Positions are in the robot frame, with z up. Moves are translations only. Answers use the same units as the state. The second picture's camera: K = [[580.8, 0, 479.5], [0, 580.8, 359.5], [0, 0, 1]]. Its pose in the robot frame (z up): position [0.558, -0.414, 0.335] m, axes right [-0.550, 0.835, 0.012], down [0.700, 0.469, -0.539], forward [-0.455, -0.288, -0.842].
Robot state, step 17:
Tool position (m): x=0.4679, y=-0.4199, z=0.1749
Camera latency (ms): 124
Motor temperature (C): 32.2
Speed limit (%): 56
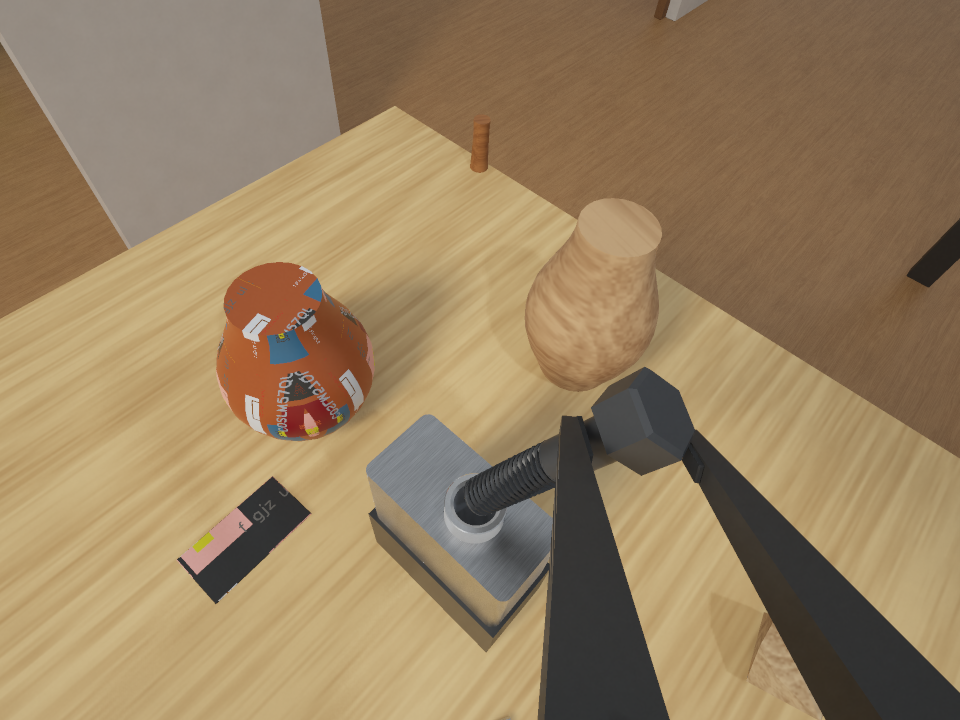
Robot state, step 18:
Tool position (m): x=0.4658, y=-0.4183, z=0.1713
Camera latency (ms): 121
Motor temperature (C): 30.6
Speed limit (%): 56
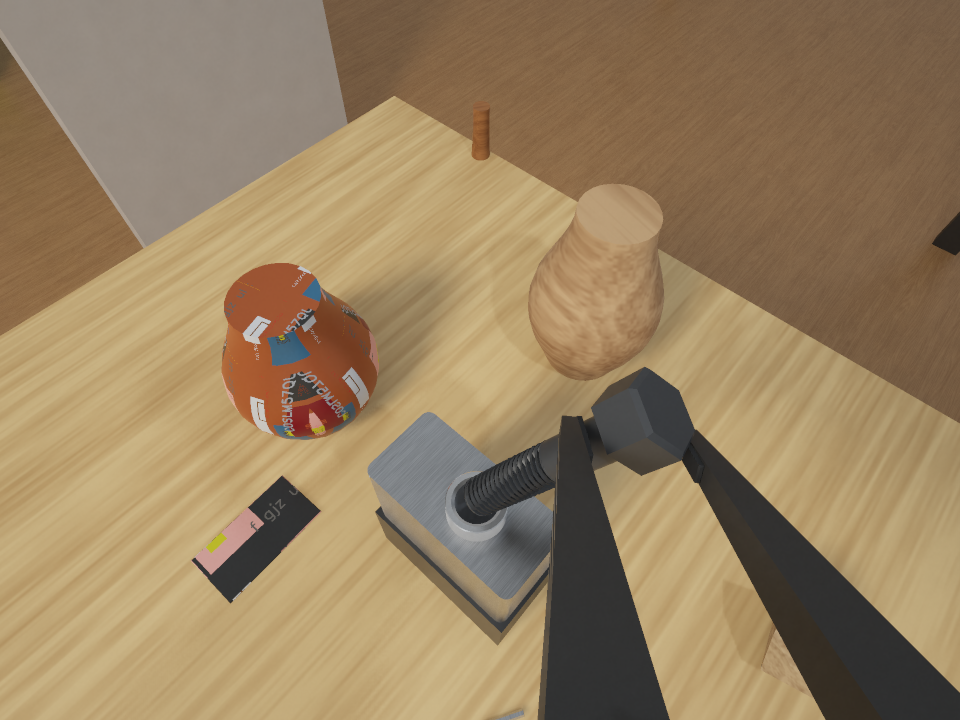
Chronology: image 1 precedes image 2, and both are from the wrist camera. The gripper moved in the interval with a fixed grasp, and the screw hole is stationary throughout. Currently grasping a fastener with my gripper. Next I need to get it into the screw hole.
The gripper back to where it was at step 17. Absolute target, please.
x=0.4679, y=-0.4199, z=0.1749
